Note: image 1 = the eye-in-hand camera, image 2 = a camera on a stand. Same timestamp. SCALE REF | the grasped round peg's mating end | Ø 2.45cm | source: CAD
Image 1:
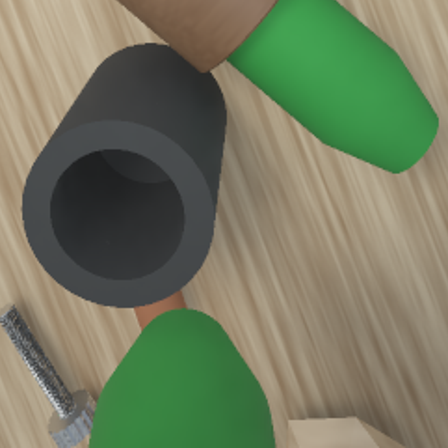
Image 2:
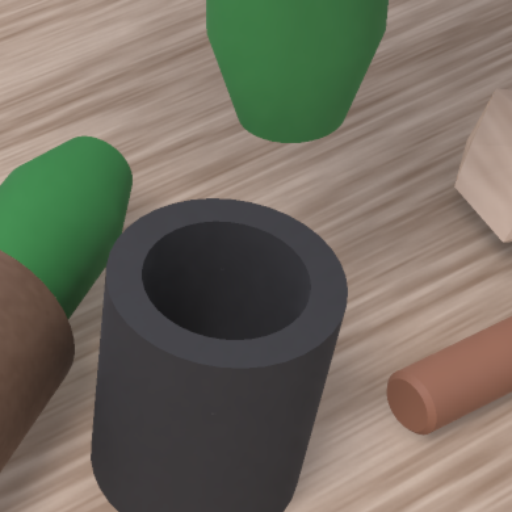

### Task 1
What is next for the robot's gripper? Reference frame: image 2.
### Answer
Swing the grasped round peg's rear end 7.3° right and 2.9° towards the camera, pivoting on its tip. Move the grasped round peg 4.8 mm left and 18.1 mm towards the camera. Then slide it straight in.
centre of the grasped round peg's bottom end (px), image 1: [183, 358]
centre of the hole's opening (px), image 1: [116, 215]
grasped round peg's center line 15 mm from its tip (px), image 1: [182, 431]
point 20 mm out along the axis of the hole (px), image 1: [90, 286]
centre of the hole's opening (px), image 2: [225, 278]
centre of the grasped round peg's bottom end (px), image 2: [291, 112]
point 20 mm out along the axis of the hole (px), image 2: [244, 175]
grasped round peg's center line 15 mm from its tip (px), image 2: [295, 21]
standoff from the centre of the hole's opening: 18.1 mm
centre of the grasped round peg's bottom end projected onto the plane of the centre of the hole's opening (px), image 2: [272, 204]
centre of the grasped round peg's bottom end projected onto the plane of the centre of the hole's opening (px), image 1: [194, 283]
